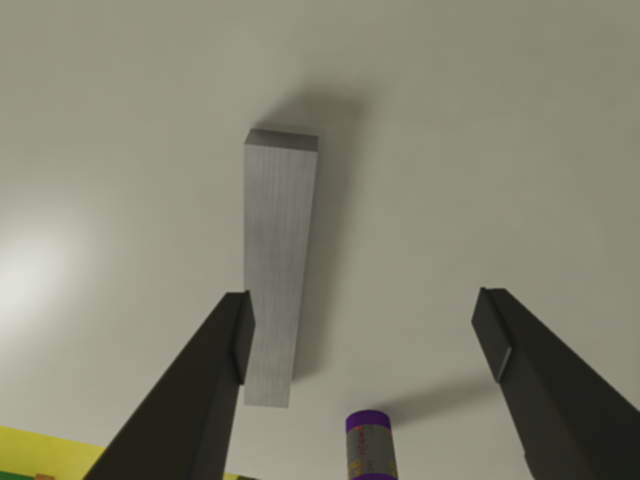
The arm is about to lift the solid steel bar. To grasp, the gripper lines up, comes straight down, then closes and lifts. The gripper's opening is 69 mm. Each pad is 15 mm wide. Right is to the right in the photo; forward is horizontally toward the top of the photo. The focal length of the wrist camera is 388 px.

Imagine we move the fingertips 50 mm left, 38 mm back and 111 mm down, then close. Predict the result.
It swings in the fingers, since they grip too far from its center of mass.

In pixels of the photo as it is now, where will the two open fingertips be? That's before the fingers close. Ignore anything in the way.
[205, 219] and [319, 217]

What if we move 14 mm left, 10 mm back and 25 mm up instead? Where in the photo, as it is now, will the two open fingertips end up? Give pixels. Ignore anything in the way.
[190, 397] and [442, 395]

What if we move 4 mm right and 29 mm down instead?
[276, 251] and [462, 248]
